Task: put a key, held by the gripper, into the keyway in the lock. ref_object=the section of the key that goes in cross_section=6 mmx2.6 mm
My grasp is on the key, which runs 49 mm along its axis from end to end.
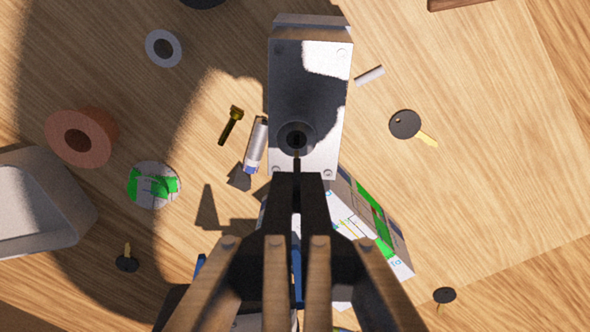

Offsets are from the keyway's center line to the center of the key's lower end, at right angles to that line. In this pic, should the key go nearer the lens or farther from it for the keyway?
Nearer
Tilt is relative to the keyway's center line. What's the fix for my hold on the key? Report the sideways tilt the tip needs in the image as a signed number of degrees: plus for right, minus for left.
2°
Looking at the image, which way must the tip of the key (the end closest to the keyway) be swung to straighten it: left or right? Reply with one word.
right
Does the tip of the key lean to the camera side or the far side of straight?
It leans to the far side, by 2°.
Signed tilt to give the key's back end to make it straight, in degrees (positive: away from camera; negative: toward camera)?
+2°
